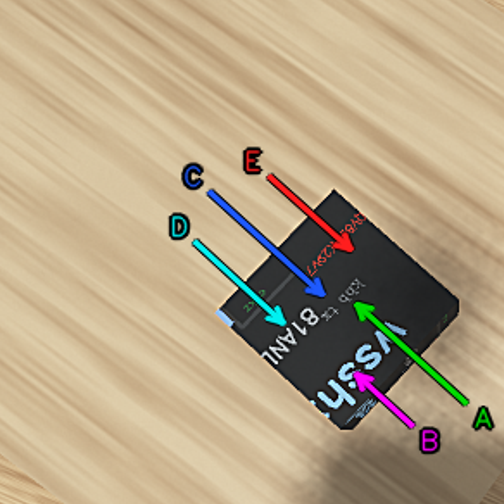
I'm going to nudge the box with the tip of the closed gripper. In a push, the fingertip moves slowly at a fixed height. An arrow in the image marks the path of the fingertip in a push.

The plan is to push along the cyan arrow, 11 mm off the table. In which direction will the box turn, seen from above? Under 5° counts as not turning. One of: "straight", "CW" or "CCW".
CCW
